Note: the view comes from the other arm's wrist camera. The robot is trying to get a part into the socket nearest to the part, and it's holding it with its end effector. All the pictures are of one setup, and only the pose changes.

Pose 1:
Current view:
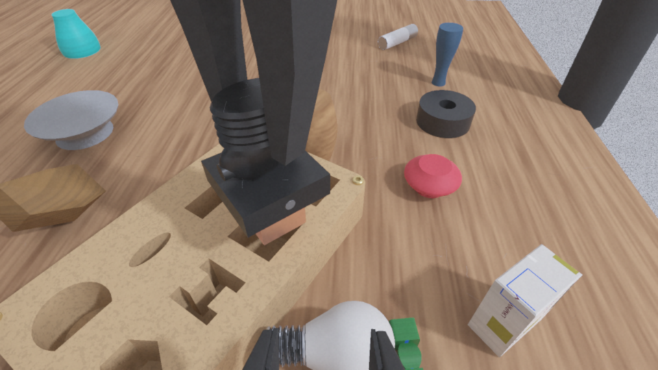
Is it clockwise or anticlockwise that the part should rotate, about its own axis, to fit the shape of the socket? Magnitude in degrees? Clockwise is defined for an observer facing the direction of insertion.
anticlockwise, 21°

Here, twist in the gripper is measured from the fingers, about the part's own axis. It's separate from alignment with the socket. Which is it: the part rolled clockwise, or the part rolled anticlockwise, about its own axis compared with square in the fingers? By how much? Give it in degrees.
clockwise, 14°

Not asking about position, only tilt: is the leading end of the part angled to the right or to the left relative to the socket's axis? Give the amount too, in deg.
0°

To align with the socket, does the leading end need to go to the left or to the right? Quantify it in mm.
left, 5.1 mm
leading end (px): (273, 219)

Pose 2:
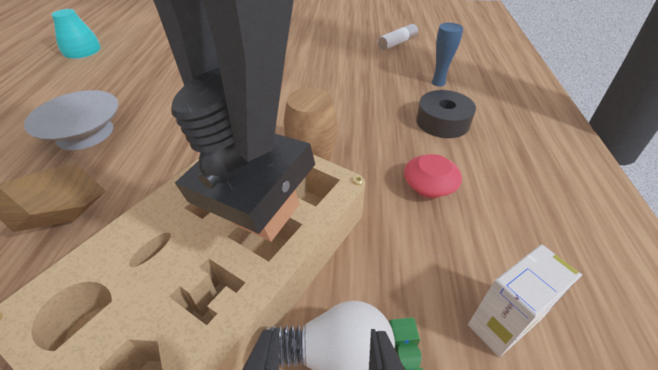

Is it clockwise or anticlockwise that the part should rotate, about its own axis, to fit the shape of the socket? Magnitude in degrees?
clockwise, 2°

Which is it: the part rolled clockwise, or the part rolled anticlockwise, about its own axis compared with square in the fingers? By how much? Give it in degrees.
anticlockwise, 17°

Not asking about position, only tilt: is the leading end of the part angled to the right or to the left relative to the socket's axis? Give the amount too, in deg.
right, 9°

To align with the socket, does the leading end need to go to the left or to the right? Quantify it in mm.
left, 2.2 mm
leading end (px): (267, 215)

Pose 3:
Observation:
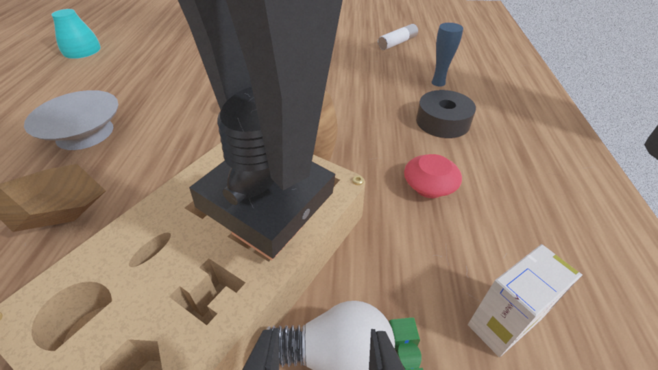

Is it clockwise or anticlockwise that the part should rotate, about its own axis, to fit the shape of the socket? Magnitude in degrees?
0°

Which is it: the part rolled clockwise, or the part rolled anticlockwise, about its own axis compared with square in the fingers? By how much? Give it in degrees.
anticlockwise, 19°

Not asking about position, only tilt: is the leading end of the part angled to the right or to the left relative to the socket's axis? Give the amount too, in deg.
left, 4°

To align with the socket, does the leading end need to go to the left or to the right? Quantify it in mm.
left, 1.4 mm
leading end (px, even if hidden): (268, 231)

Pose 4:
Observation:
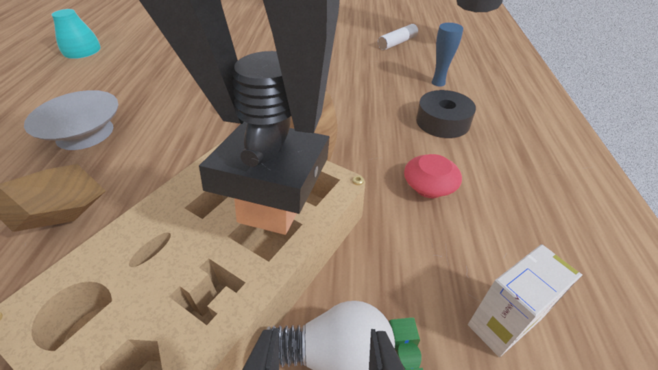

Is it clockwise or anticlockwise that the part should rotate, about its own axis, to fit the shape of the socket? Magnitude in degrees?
clockwise, 18°

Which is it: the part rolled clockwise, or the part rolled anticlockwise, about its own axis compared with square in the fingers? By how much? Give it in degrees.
anticlockwise, 1°

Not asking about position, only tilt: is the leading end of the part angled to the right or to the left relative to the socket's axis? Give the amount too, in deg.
left, 7°

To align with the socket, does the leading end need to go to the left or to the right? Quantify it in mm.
left, 4.4 mm
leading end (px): (271, 213)

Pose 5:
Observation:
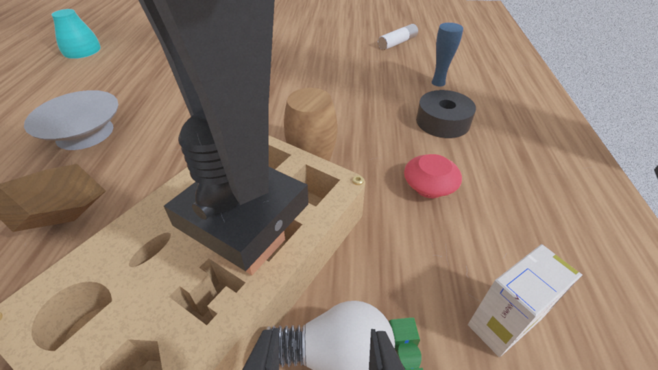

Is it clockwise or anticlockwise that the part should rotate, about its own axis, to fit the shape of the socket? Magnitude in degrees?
clockwise, 1°

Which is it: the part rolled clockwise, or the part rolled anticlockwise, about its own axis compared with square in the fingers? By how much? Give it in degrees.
anticlockwise, 25°

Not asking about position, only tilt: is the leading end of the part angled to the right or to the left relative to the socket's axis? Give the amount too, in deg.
left, 1°

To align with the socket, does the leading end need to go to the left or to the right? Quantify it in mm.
right, 9.3 mm
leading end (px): (250, 246)

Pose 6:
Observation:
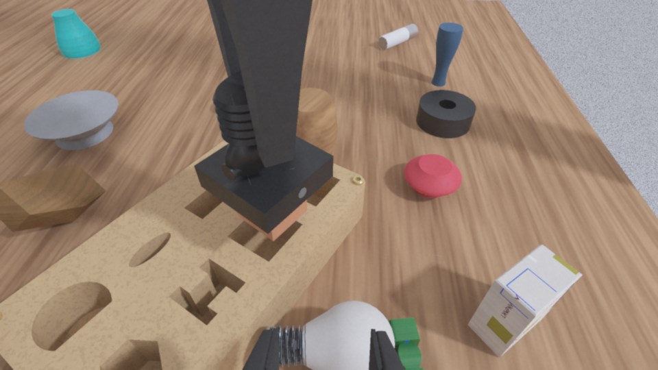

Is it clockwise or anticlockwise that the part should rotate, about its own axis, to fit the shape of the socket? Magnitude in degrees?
anticlockwise, 5°

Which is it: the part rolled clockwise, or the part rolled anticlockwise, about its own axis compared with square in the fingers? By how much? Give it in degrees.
anticlockwise, 27°

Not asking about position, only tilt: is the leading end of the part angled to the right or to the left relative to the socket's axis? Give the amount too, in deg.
left, 1°

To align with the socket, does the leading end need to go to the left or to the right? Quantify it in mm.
left, 5.3 mm
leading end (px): (273, 214)

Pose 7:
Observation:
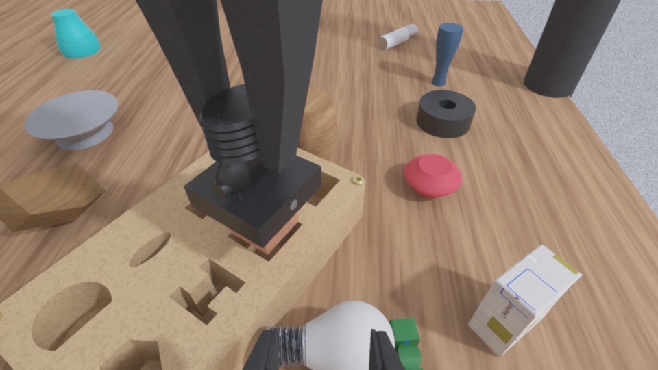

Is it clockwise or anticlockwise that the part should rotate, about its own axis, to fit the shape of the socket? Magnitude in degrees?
0°

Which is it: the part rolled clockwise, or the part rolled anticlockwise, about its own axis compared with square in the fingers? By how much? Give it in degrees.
0°

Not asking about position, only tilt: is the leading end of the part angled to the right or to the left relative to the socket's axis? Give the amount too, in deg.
0°

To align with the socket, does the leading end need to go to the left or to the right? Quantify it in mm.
0.0 mm
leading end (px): (265, 227)

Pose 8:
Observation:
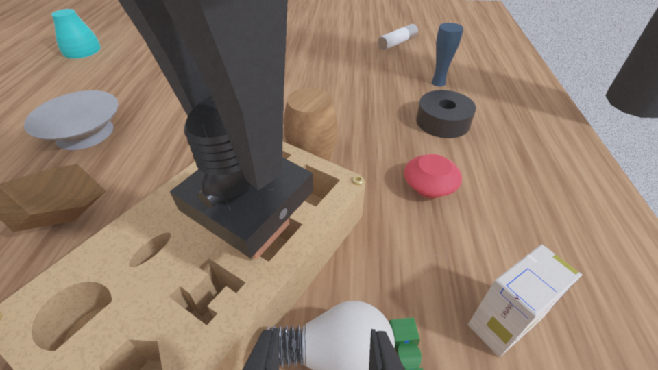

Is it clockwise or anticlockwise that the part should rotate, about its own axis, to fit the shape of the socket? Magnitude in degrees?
anticlockwise, 1°

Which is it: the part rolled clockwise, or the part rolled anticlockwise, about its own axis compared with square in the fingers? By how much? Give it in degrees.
anticlockwise, 12°

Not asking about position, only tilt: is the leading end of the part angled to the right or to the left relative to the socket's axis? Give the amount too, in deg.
0°

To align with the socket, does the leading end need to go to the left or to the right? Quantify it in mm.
right, 5.2 mm
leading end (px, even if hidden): (254, 230)
